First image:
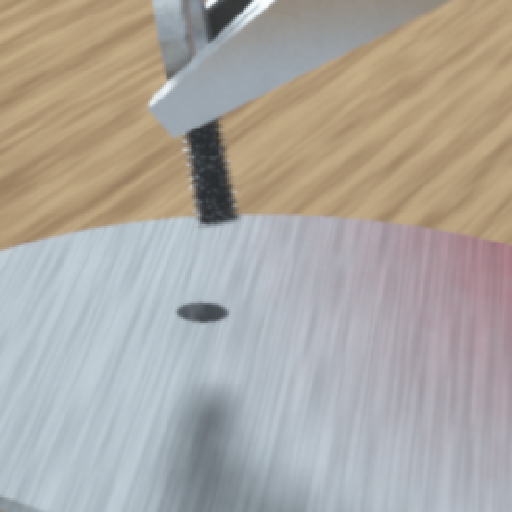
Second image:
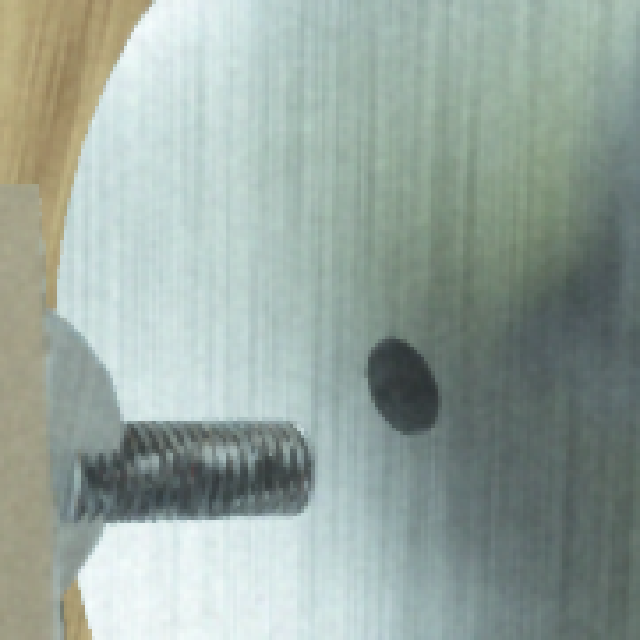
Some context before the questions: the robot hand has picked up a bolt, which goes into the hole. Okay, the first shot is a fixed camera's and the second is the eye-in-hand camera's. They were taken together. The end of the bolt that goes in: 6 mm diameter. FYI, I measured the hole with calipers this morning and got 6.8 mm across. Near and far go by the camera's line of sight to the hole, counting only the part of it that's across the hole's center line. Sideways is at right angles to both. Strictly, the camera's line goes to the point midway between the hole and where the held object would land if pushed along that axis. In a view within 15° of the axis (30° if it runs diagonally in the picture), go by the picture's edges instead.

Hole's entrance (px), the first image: (202, 312)
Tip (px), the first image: (218, 224)
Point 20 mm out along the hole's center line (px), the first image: (205, 164)
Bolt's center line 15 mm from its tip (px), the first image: (198, 107)
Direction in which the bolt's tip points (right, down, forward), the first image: [0.18, 0.98, 0.07]
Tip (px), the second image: (292, 467)
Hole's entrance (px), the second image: (402, 387)
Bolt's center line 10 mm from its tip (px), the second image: (156, 471)
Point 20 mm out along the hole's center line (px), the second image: (182, 488)
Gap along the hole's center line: 12.4 mm
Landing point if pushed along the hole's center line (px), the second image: (422, 406)
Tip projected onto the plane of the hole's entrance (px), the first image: (216, 315)

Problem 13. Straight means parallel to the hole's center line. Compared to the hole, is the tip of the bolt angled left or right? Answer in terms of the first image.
Right.

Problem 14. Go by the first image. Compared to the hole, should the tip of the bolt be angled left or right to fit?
Left.

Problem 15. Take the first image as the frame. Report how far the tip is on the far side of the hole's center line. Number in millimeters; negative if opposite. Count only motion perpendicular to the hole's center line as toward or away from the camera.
-0.8

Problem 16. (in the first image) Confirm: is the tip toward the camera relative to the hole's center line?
Yes

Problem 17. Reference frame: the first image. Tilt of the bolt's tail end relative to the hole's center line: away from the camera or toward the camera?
Away

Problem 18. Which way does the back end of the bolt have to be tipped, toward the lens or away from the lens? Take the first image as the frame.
Toward the lens
